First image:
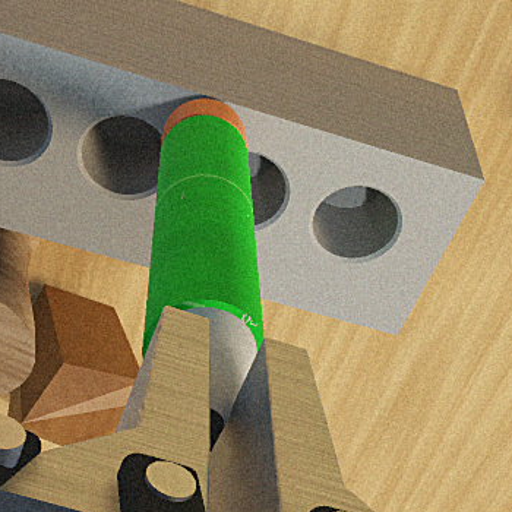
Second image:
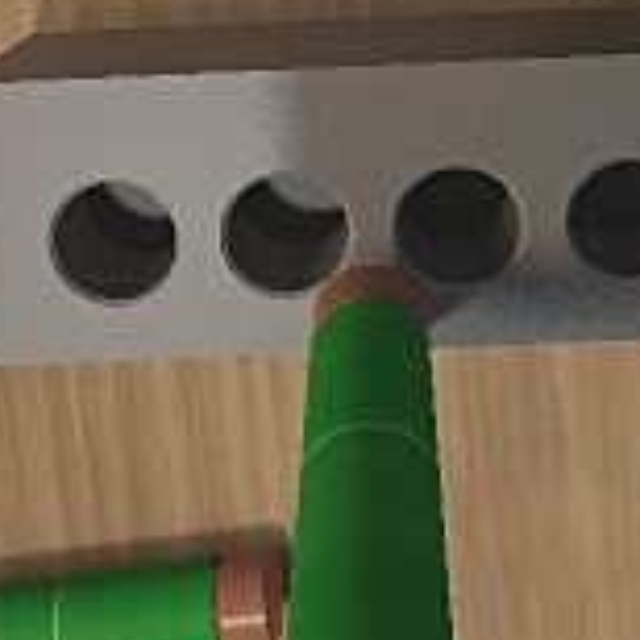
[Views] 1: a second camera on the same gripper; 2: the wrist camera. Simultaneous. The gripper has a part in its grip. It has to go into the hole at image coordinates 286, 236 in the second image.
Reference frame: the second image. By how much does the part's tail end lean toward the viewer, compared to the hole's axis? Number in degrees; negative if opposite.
-8
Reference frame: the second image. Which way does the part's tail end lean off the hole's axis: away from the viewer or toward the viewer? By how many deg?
8 degrees away
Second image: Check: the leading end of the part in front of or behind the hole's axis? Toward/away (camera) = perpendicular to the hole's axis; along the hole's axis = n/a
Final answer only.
Behind
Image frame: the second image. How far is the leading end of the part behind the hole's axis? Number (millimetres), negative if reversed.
+8.9
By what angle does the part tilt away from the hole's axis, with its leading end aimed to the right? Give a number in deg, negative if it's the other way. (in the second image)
-1
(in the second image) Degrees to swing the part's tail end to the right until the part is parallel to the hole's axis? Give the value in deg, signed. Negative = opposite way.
-1
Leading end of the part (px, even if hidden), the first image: (204, 138)
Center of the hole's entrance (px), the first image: (242, 192)
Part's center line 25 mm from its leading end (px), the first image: (204, 190)
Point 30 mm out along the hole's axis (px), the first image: (240, 279)
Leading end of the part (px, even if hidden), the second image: (369, 312)
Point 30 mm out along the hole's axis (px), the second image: (268, 320)
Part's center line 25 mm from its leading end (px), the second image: (369, 418)
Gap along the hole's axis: 3.0 mm
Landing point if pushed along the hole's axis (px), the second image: (370, 304)
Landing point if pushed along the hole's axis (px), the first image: (204, 130)
